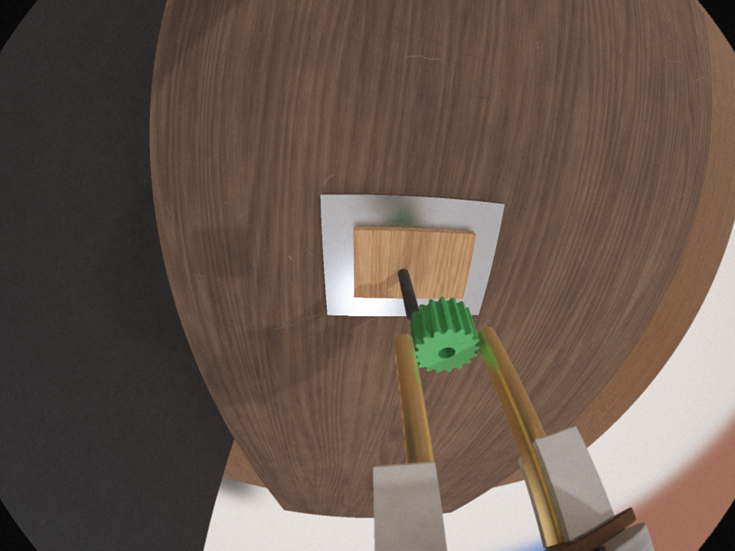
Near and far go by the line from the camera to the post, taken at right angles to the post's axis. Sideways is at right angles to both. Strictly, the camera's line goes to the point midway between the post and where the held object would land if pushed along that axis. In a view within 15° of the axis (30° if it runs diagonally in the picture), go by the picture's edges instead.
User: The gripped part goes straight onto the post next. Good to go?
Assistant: No. Tilt the gripped part's tail end 5 deg to the right and 4 deg toward the viewer, pivoting on its leading end. Move the gripped part 14 mm to the left. Then slide it straight on.

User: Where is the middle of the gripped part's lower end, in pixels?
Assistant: (440, 320)

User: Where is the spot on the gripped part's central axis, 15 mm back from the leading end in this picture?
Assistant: (444, 341)

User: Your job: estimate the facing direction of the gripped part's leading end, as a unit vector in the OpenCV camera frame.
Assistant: [0.06, -0.57, 0.82]

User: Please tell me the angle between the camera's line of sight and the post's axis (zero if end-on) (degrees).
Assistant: 39

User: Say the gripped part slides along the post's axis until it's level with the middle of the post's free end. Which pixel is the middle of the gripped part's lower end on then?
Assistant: (436, 309)

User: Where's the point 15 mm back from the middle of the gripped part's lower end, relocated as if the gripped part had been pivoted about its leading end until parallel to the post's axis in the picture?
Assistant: (446, 338)

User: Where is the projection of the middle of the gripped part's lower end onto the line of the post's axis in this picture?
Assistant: (416, 328)
